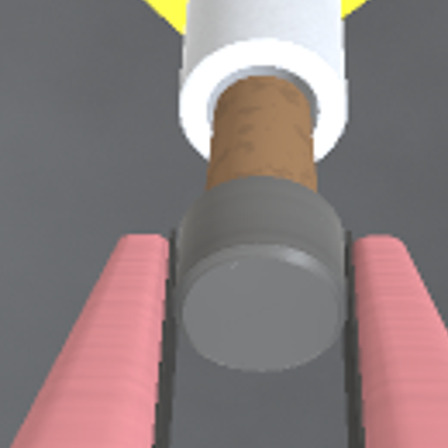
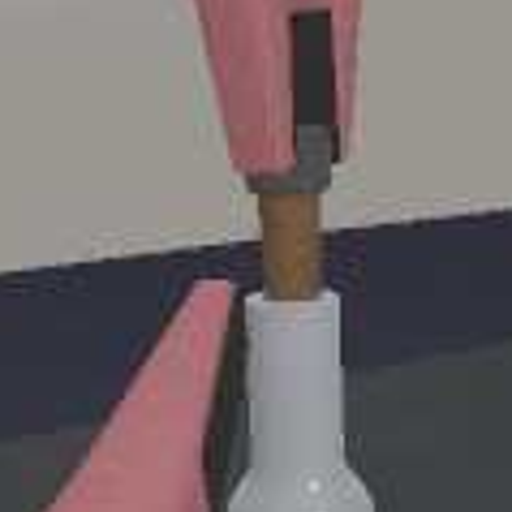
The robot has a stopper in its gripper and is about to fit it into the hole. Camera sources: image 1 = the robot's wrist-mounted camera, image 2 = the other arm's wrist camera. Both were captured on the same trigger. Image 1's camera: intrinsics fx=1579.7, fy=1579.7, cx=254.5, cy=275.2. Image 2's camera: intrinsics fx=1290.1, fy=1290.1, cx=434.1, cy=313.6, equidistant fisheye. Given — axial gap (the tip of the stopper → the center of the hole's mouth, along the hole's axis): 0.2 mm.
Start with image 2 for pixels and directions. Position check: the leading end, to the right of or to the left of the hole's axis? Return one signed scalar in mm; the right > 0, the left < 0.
0.2
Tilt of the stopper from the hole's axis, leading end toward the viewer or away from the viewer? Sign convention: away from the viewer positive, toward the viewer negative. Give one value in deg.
-0.1
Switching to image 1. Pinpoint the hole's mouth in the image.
(263, 112)
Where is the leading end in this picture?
(262, 115)
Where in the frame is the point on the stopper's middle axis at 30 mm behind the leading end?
(260, 275)
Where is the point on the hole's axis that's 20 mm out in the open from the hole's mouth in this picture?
(262, 214)
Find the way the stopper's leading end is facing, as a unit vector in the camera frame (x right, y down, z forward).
[0.01, -0.66, 0.75]
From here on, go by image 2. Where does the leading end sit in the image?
(292, 296)
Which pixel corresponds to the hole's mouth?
(291, 296)
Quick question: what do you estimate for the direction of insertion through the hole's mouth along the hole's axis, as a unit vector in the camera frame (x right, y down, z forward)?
[0.01, 0.98, 0.21]
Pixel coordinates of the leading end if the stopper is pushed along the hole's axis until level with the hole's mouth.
(292, 297)
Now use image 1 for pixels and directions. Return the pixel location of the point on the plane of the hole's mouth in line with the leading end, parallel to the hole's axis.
(262, 114)
